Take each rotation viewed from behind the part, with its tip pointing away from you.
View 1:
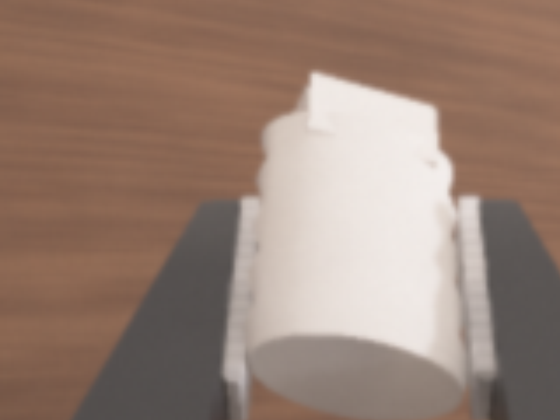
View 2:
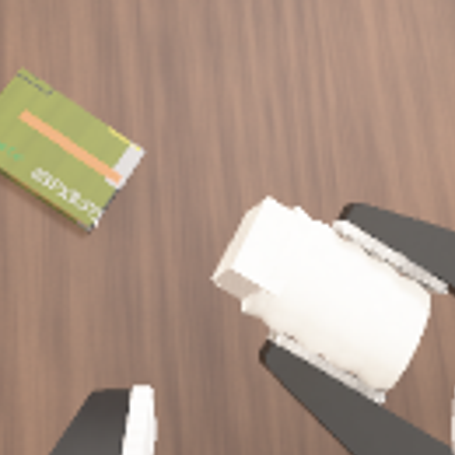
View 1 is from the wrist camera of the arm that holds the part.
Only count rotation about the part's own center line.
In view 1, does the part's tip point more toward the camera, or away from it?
away

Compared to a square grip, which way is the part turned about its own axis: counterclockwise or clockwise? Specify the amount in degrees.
clockwise, 20.2 deg

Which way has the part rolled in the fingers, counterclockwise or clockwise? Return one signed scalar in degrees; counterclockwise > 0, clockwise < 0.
-20.2
